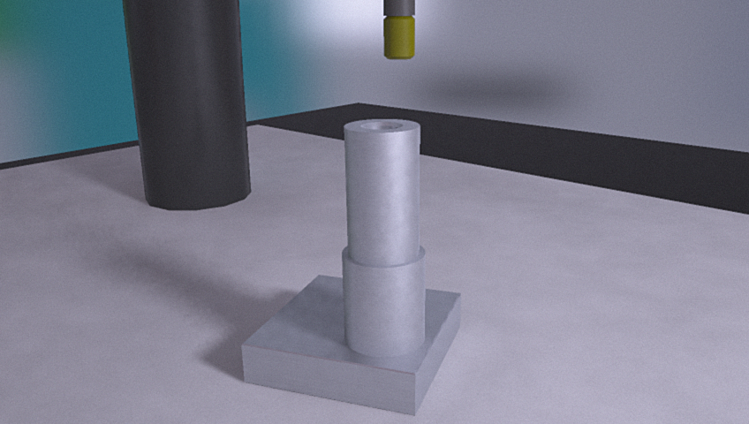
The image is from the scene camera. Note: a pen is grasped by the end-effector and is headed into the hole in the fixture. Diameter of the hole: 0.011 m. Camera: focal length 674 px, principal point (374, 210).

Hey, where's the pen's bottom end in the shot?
(399, 58)
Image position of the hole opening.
(381, 125)
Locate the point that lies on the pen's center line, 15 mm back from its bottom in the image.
(399, 8)
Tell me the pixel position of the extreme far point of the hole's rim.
(382, 122)
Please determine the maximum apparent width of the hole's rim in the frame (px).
35 px
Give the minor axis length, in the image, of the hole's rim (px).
6 px
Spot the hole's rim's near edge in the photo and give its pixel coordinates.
(381, 128)
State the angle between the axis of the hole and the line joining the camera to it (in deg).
80 degrees
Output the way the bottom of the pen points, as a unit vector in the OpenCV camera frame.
[0.02, 0.95, 0.30]
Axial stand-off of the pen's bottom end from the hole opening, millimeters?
19.6 mm
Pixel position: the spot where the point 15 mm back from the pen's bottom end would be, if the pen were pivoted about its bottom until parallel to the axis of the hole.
(399, 8)
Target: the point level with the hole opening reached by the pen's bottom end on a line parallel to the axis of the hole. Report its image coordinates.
(399, 121)
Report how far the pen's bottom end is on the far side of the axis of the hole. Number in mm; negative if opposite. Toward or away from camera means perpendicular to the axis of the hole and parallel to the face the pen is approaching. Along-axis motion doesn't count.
7.5
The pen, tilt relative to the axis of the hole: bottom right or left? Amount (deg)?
0 degrees
